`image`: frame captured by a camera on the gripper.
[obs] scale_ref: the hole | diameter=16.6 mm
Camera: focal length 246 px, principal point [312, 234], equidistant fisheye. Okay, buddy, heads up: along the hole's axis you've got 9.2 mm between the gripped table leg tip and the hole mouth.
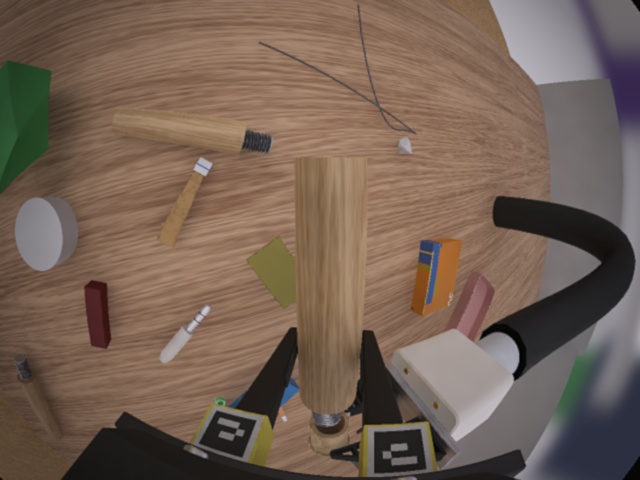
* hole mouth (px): [329, 422]
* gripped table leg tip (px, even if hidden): [326, 415]
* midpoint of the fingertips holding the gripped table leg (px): [331, 333]
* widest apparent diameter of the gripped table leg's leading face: 28 px
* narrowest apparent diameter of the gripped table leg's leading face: 22 px
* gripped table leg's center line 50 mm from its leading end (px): [329, 352]
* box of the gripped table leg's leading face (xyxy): [312, 404, 340, 426]
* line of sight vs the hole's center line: 29°
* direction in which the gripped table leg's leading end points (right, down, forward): [0.02, 0.95, 0.31]
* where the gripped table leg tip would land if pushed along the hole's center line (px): [326, 422]
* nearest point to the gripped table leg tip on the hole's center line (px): [330, 414]
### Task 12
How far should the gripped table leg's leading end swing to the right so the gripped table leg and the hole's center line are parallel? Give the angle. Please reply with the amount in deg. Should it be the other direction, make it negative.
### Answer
1
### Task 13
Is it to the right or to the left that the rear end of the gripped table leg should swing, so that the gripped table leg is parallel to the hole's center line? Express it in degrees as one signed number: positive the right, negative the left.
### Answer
-1
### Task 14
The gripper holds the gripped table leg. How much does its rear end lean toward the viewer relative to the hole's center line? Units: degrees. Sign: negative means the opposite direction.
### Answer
1
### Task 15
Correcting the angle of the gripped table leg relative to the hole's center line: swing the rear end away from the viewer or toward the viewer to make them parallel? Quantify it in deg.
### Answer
away, 1°
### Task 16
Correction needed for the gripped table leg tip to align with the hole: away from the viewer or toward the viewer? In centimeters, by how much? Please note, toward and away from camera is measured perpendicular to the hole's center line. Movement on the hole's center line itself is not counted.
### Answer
away, 0.05 cm
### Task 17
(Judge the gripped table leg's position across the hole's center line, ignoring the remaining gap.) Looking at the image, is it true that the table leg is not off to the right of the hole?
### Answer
Yes
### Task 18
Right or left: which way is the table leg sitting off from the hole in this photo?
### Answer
left
